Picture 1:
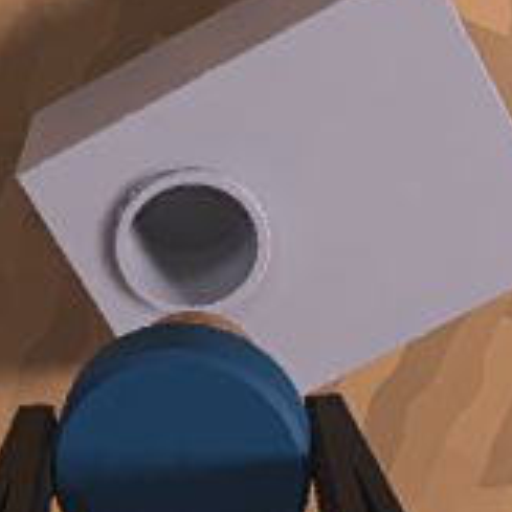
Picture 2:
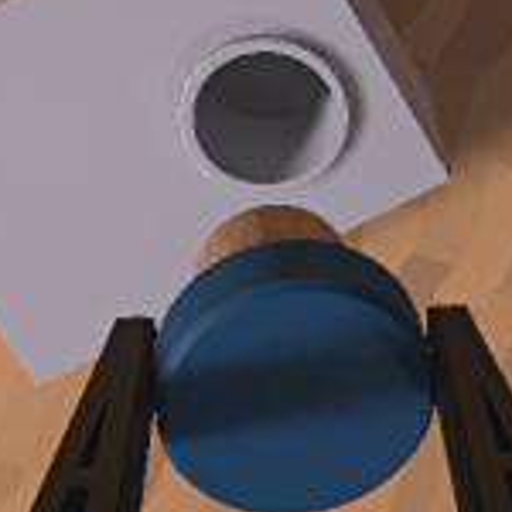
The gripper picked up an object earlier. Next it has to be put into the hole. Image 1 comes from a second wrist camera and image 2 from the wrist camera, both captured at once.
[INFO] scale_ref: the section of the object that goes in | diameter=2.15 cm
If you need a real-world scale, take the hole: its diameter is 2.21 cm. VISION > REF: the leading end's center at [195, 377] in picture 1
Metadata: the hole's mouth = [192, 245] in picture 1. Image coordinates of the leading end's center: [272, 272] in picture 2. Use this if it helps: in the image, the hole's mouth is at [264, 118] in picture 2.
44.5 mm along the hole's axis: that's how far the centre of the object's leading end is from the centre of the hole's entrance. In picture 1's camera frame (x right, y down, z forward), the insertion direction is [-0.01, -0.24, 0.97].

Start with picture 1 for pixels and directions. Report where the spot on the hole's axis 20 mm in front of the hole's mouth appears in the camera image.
[195, 297]
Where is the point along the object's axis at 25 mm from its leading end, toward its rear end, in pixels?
[178, 475]
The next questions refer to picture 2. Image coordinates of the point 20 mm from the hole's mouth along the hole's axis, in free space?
[264, 179]
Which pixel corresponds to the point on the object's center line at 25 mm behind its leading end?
[298, 406]
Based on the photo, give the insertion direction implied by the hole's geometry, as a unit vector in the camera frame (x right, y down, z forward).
[-0.02, -0.29, 0.96]
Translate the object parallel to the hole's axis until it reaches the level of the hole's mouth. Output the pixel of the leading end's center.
[270, 118]
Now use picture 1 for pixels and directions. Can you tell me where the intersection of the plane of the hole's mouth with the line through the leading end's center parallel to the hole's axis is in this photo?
[187, 246]
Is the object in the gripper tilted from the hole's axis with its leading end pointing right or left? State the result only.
right
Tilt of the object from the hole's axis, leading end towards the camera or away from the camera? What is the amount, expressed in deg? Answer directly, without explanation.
away, 3°
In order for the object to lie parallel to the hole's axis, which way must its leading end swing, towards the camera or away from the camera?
towards
